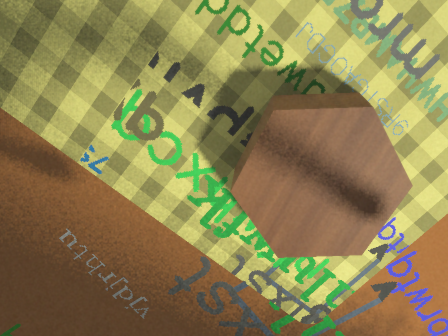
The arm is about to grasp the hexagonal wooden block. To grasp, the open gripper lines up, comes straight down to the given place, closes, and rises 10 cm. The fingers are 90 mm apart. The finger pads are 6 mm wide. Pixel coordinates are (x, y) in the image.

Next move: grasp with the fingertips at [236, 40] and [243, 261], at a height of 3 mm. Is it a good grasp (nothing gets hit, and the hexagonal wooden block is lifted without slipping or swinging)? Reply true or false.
false
